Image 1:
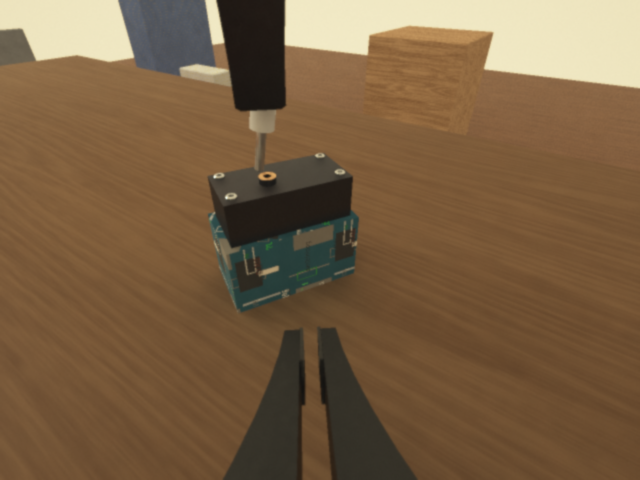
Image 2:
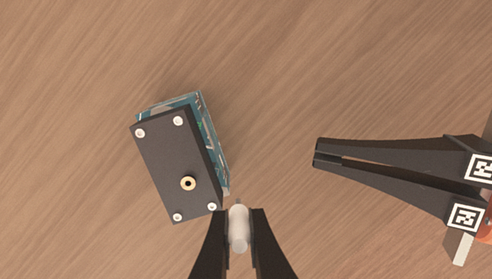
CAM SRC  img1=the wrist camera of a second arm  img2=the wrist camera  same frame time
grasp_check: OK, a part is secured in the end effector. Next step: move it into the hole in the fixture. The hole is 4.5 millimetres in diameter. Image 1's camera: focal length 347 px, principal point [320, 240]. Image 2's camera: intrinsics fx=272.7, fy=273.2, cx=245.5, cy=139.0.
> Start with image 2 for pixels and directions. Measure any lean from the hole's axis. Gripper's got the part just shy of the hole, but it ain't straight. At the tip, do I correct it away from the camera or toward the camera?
Toward

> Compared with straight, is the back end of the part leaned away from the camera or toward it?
Toward the camera

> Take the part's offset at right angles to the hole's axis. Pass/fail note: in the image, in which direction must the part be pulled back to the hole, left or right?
Left

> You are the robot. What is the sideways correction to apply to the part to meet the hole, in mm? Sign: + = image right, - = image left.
-32.1 mm

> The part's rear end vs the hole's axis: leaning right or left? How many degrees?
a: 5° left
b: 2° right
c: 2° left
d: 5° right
c

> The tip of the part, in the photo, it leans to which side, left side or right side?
right
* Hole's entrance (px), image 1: [267, 176]
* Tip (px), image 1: [259, 170]
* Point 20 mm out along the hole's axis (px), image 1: [263, 139]
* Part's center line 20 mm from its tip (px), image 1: [262, 123]
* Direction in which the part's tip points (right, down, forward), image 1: [-0.16, 0.81, 0.57]
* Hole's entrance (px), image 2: [188, 183]
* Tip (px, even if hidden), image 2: [238, 200]
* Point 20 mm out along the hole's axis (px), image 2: [182, 198]
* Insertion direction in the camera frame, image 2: [-0.05, -0.28, 0.96]
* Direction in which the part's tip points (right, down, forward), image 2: [-0.04, -0.13, 0.99]
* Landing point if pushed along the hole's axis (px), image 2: [237, 186]
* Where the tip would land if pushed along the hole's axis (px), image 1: [263, 207]

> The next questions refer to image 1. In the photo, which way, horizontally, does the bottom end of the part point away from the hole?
Left

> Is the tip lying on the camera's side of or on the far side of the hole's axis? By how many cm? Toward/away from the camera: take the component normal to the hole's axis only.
Camera's side, 3.20 cm

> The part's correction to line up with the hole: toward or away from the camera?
Away

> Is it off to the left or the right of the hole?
left

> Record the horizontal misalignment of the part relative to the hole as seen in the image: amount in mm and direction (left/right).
3.5 mm left
